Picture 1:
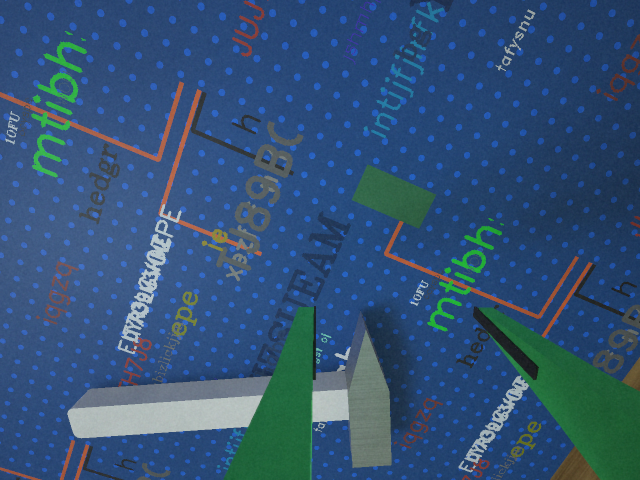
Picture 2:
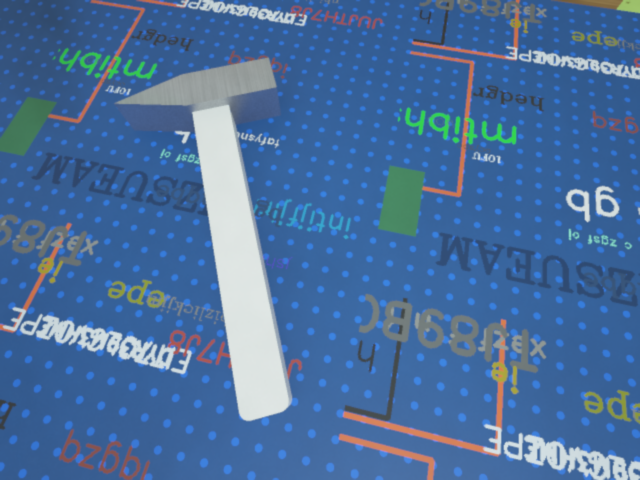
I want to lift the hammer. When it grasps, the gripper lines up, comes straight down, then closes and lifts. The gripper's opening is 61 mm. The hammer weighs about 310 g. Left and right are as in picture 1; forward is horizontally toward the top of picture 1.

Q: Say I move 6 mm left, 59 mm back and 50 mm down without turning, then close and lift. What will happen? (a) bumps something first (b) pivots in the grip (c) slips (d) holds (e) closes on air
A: d
